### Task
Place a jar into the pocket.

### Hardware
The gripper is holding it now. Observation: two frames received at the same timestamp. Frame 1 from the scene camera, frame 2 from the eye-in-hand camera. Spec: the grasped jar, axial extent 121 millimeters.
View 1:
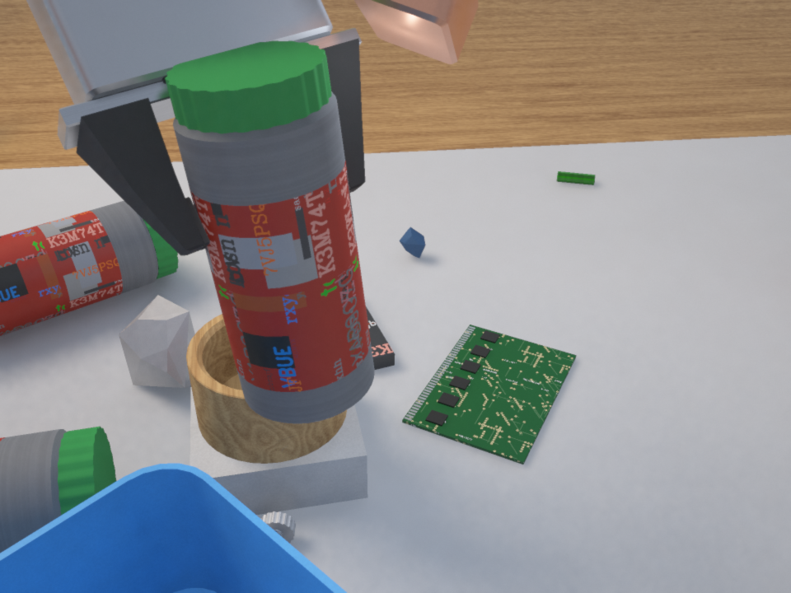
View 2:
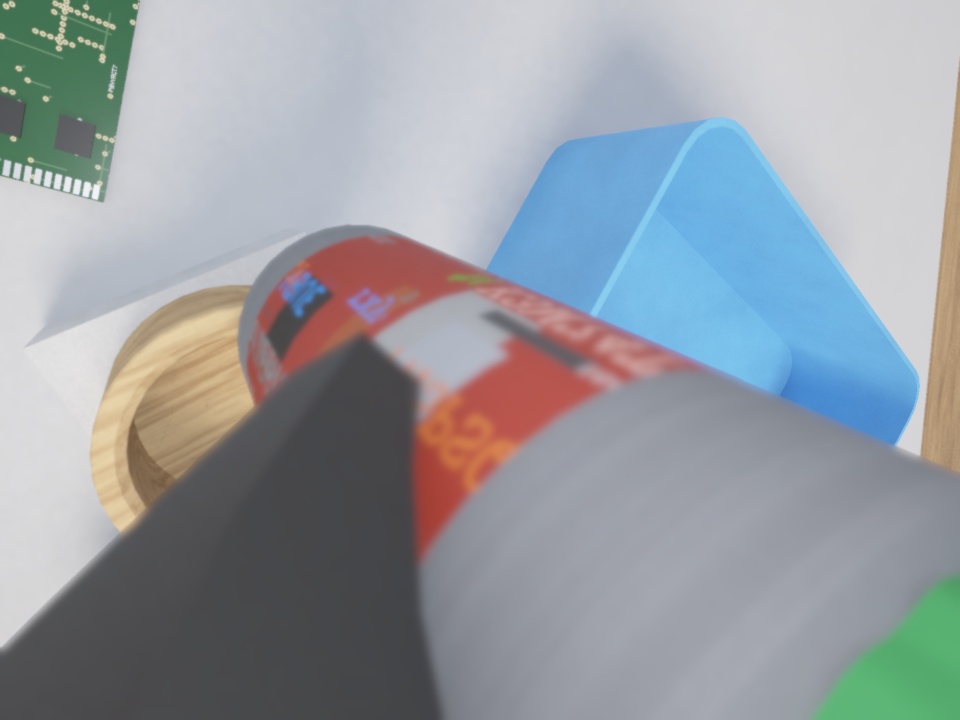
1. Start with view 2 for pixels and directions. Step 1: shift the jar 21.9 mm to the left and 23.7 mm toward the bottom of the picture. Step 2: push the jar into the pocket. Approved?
No. Tilt the jar's tail end 6° toward the top of the picture, pivoting on its leading end. Then make that move, and push it straight in.
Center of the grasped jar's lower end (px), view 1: (309, 382)
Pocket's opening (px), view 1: (266, 345)
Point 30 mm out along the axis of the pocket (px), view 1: (259, 284)
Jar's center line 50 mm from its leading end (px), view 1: (287, 269)
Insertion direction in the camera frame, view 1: [-0.01, 0.83, 0.56]
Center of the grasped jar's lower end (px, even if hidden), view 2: (355, 334)
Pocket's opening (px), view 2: (262, 446)
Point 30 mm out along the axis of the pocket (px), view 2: (288, 509)
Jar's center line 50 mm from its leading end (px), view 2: (451, 433)
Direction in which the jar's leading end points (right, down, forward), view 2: [-0.48, -0.34, 0.81]
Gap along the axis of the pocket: 2.5 mm
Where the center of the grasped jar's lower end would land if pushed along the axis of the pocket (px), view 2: (351, 332)
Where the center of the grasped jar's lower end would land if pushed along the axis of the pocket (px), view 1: (310, 387)
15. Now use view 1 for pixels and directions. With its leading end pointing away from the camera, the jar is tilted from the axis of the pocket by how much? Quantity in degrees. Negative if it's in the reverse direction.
-2
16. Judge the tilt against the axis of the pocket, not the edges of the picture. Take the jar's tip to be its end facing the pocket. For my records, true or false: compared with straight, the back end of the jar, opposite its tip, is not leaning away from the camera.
False
